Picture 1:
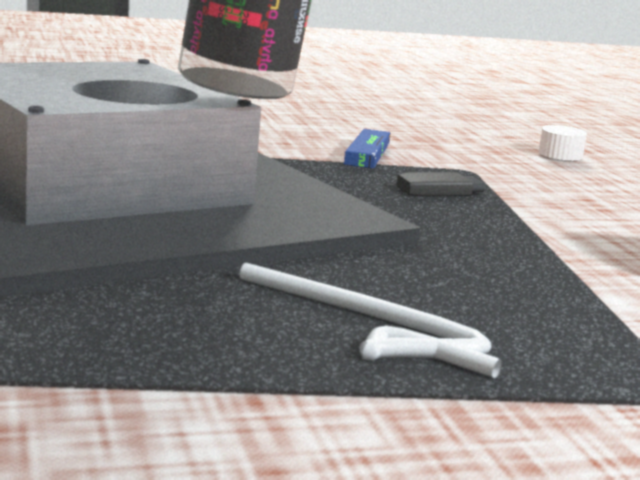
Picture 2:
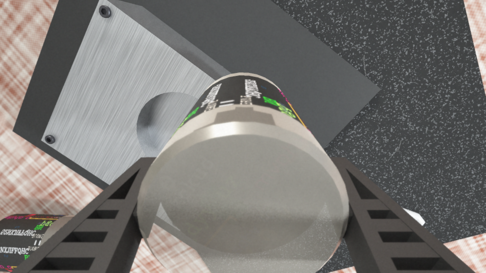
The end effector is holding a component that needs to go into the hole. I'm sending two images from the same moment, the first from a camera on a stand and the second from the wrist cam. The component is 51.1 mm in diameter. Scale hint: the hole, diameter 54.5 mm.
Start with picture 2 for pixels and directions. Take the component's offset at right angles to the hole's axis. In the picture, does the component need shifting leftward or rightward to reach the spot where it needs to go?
It needs shifting leftward.
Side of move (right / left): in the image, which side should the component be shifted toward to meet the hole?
Left
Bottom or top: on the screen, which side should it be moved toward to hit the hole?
bottom
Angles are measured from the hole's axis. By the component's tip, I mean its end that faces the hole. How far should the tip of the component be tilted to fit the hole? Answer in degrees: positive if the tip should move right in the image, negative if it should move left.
+7°
